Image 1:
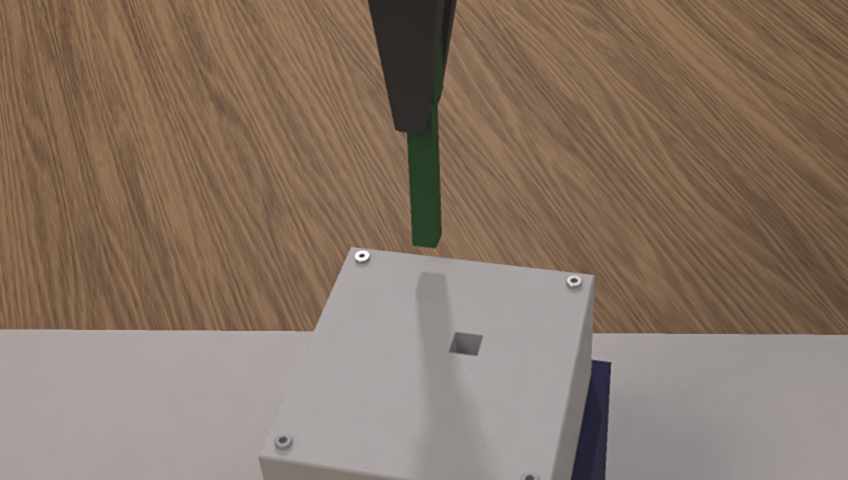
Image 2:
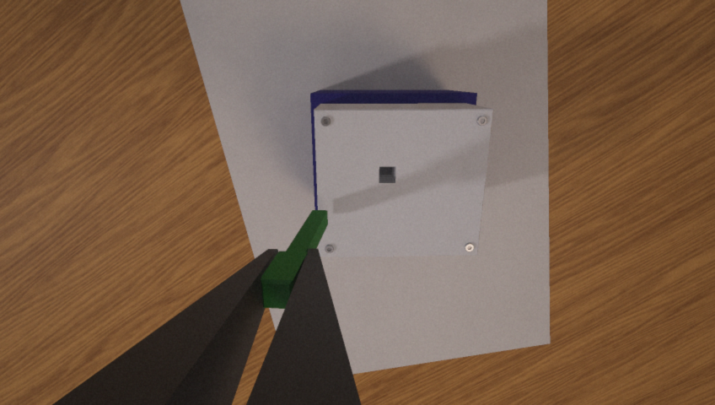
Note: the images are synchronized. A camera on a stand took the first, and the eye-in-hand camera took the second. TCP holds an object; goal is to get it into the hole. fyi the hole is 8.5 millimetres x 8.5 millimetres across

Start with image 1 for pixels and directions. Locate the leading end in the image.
(427, 241)
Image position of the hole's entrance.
(466, 343)
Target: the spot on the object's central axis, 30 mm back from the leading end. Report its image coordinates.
(423, 157)
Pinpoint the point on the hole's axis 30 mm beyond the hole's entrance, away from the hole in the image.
(461, 267)
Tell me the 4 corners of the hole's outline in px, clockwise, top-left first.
(455, 331), (483, 335), (477, 356), (448, 352)
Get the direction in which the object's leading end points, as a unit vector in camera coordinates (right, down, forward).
[0.04, 0.83, 0.56]
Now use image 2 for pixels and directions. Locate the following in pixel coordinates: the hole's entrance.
(387, 174)
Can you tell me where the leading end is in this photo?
(320, 216)
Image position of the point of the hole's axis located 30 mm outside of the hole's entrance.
(394, 191)
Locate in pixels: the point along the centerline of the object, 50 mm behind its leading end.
(294, 263)
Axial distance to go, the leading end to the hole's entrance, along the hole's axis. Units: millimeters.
7 mm
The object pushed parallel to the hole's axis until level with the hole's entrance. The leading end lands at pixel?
(321, 211)
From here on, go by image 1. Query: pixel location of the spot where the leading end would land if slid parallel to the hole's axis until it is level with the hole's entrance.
(428, 259)
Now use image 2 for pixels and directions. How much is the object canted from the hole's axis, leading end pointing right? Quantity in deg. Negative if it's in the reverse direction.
6.9
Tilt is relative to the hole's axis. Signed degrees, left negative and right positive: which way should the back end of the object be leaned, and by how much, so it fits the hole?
+6.9°
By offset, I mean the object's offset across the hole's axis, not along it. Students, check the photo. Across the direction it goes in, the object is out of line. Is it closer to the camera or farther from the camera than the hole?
Farther
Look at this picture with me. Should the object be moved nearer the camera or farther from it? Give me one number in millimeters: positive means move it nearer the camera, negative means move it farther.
+18 mm
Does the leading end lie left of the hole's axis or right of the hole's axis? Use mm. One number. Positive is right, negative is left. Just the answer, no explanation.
-35
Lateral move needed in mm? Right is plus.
35 mm
